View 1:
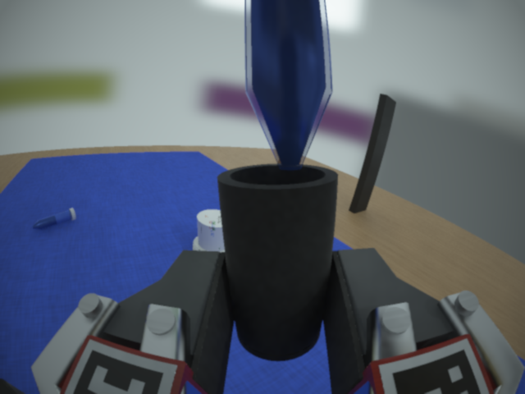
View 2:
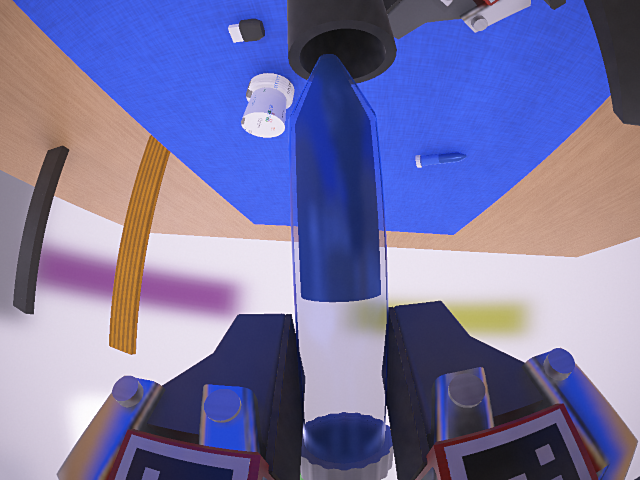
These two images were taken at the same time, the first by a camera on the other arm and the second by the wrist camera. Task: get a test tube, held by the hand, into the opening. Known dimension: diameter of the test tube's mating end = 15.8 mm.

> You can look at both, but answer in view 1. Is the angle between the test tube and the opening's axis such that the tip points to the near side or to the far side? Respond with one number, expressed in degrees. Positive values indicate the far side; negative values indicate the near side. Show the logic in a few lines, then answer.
Tip at (290, 168)
30 mm back along its center line: (285, 17)
If it were straight, that would be at (284, 15)
The difference has a component of 2.2 px to the far side
At about 2.17 px/mm, that's 2.2 / 2.17 = 1.0 mm
Its back end leans asin(1.0 / 30) = 2° that way, so its tip points to the near side
Answer: -2

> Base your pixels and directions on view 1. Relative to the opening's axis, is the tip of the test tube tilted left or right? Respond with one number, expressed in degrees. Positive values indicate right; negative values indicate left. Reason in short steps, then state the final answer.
Tip at (290, 168)
30 mm back along its center line: (285, 17)
If it were straight, that would be at (284, 15)
The difference has a component of 1.5 px right
At about 5.28 px/mm, that's 1.5 / 5.28 = 0.3 mm
Its back end leans asin(0.3 / 30) = 1° that way, so its tip points left
Answer: -1

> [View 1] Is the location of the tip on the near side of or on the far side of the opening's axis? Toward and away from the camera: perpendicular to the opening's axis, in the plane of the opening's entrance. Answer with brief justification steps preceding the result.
View 1: tip at (290, 168), opening at (277, 173)
View 2: tip at (328, 59), opening at (343, 57)
Let g be the gap along the axis, d the offset away from view 1's camera, and s the offset to the right in view 1
s ≈ 2.3 mm
In view 1 it looks 0.8 mm out along the axis: 0.98 g + 0.2 d - 0.01 s = 0.8
In view 2 it looks -2.9 mm across the axis (right is positive): -0.7 d - 0.71 s = -2.9
Solving: g = 0.5 mm, d = 1.8 mm
Answer: far side
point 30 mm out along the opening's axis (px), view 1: (271, 13)
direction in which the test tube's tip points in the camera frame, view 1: [0.02, 0.96, 0.26]
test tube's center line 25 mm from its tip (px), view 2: (335, 177)
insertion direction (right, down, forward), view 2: [-0.07, -1.00, 0.05]
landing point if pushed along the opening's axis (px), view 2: (328, 58)
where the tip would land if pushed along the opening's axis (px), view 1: (290, 171)

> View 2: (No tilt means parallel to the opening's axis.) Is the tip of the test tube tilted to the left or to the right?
The tip is tilted to the right.
